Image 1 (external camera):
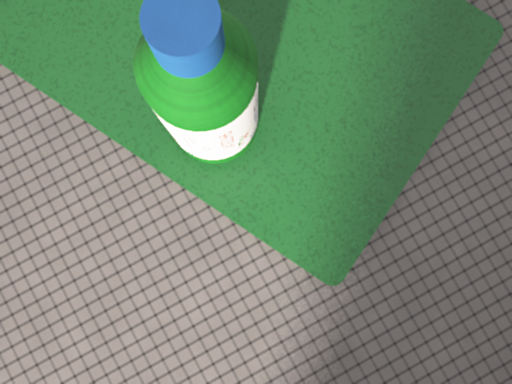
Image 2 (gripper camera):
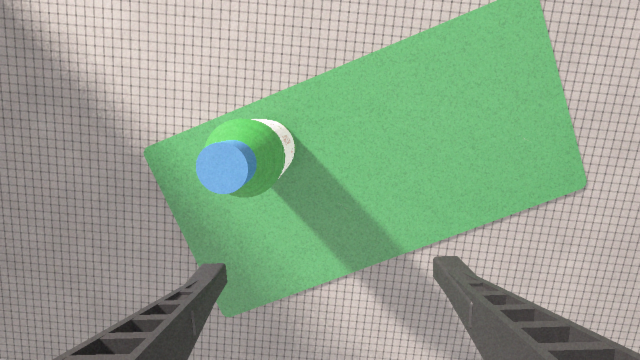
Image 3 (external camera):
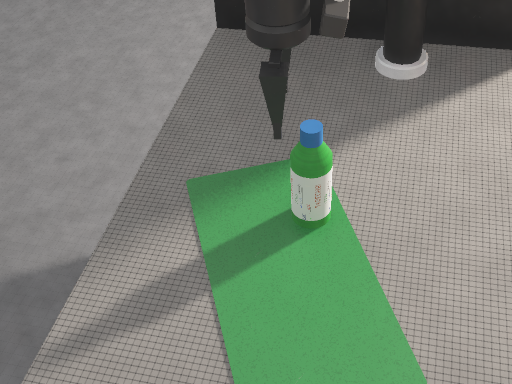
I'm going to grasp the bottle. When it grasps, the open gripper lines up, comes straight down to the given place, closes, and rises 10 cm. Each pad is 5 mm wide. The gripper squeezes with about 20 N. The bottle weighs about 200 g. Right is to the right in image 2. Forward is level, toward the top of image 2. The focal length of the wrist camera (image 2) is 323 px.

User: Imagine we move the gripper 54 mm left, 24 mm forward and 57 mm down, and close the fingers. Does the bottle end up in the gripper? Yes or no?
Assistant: No

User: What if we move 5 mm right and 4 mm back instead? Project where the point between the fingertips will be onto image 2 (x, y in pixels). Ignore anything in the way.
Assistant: (341, 280)

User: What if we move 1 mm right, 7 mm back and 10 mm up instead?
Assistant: (332, 301)

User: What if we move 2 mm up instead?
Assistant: (329, 272)

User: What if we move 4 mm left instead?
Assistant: (318, 270)
